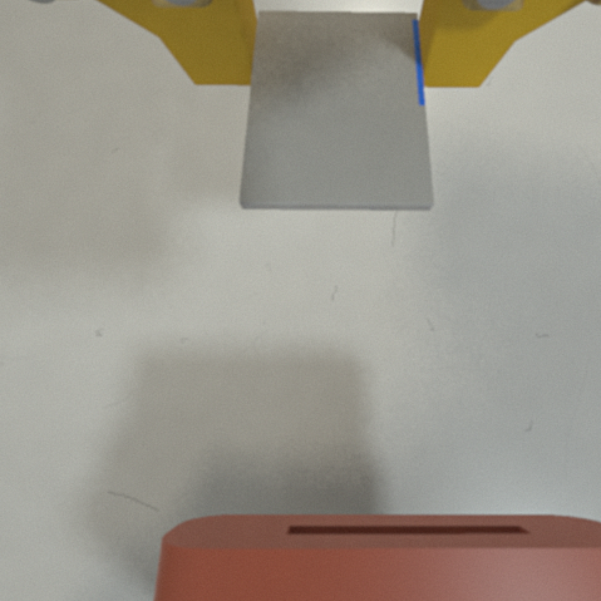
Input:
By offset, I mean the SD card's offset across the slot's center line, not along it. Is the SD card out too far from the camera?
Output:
No

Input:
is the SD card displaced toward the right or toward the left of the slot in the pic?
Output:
toward the left
